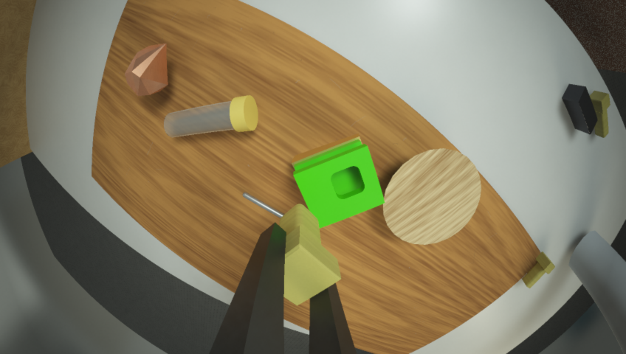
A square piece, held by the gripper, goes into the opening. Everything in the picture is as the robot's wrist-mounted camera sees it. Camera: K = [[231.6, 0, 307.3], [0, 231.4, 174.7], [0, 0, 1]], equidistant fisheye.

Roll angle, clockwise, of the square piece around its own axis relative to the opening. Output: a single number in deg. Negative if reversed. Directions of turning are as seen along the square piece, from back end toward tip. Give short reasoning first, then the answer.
Across its tip, its midline runs from [288, 230] to [310, 212]
Matched to the opening, that would run from [285, 226] to [313, 216]
So it's rolled about 20° counterclockwise
Answer: -20
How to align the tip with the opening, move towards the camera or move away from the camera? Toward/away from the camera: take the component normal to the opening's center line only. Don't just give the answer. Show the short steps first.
Tip at [299, 221], opening at [348, 183]
Gap along the axis ≈ 24.3 mm
Pushed straight in, it lands at [299, 202]
Its miss has a component of 8.2 px away from the camera
Scale that way ≈ 1.42 px/mm
Offset = 8.2 / 1.42 = 5.8 mm
Answer: Towards
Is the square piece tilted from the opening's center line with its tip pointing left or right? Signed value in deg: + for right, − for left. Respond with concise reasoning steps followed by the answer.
Tip at [299, 221]
30 mm back along its center line: [298, 253]
If it were straight, that would be at [298, 254]
The difference has a component of 0.1 px left
At about 2.22 px/mm, that's 0.1 / 2.22 = 0.0 mm
Its back end leans asin(0.0 / 30) = 0° that way
Answer: 0
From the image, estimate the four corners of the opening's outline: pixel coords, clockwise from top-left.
[328, 175], [357, 163], [366, 190], [338, 201]
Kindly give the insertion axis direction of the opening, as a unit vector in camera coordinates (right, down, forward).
[-0.03, -0.32, 0.95]
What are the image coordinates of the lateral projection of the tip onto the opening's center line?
[356, 198]
